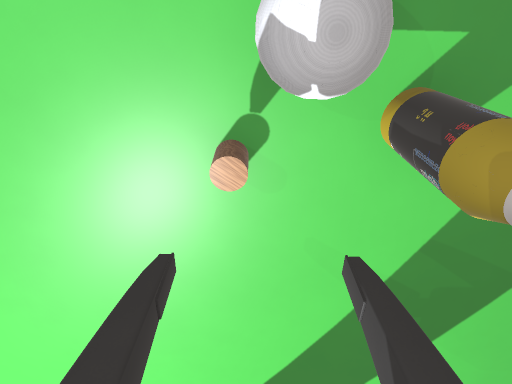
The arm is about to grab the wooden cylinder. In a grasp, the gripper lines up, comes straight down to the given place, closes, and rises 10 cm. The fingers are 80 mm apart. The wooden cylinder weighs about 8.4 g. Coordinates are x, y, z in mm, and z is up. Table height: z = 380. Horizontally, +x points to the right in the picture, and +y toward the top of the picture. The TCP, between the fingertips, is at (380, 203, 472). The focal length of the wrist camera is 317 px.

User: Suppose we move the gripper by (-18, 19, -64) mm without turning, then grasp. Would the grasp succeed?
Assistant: Yes.

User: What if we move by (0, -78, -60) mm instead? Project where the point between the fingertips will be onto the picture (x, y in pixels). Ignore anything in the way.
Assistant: (257, 290)
